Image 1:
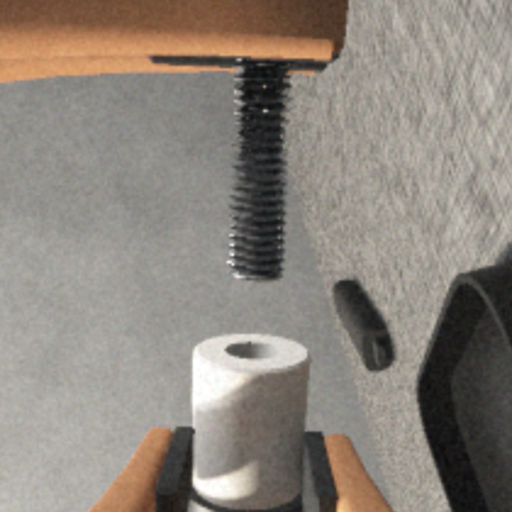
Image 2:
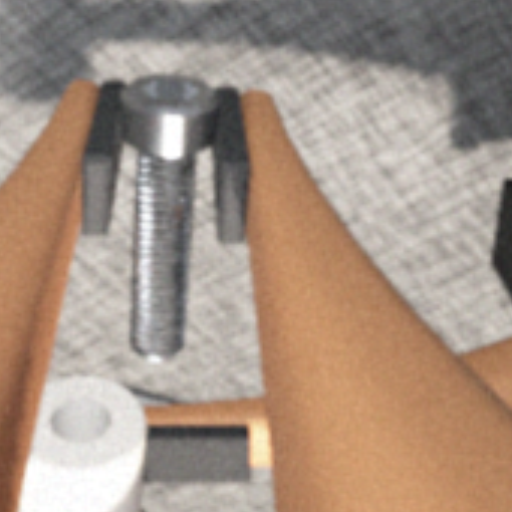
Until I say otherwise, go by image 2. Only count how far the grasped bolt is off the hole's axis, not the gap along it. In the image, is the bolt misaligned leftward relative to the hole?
No

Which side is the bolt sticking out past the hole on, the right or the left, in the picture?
right

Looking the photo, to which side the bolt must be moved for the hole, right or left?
Left
